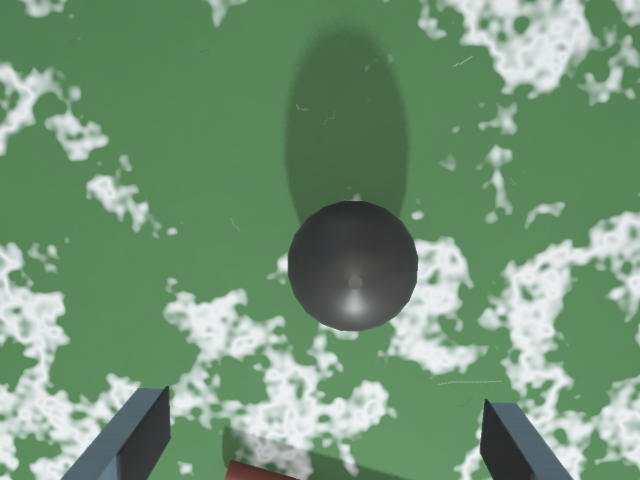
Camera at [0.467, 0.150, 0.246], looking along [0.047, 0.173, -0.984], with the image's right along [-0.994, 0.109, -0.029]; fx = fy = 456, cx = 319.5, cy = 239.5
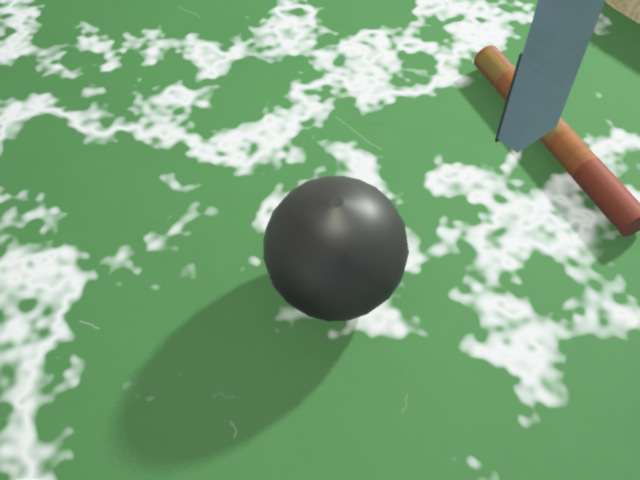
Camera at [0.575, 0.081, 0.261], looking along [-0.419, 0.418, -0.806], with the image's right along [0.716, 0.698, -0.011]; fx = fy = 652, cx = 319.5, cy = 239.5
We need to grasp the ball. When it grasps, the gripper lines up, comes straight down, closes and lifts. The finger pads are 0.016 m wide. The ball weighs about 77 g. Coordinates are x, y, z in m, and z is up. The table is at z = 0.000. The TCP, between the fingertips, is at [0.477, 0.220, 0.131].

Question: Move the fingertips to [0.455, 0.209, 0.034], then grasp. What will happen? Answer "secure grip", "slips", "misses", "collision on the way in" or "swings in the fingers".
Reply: secure grip

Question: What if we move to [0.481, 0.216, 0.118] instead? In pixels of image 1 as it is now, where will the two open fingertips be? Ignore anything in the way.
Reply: [170, 379] and [454, 391]

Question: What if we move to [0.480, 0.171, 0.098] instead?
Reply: [171, 222] and [434, 230]

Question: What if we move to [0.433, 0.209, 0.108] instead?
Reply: [323, 329] and [597, 339]

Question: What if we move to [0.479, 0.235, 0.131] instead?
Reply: [171, 461] and [476, 475]
